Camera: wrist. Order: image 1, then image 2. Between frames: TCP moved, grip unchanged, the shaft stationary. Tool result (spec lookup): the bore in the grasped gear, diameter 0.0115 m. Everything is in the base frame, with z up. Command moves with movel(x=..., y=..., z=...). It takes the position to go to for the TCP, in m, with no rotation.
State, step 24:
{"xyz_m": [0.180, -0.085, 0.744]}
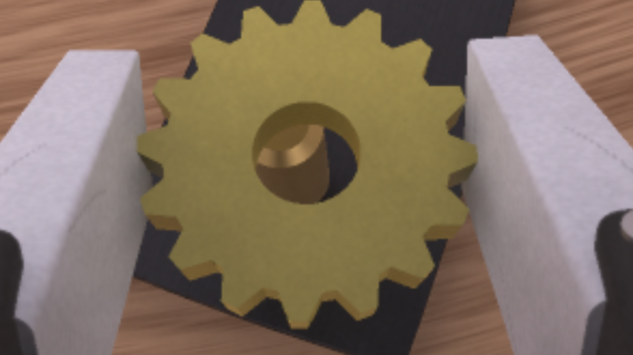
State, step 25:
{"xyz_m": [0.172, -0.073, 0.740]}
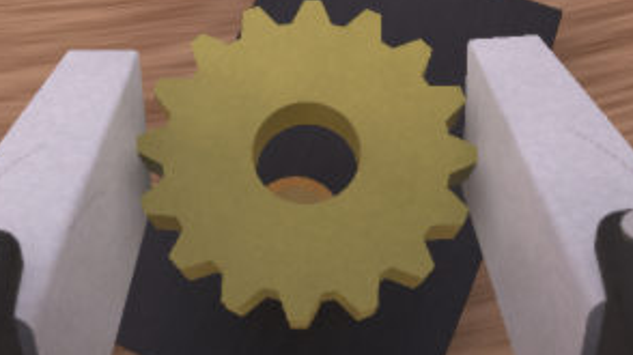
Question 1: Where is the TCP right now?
[0.172, -0.073, 0.740]
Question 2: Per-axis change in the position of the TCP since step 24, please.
[-0.008, 0.012, -0.004]
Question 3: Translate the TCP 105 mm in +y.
movel(x=0.172, y=0.032, z=0.740)
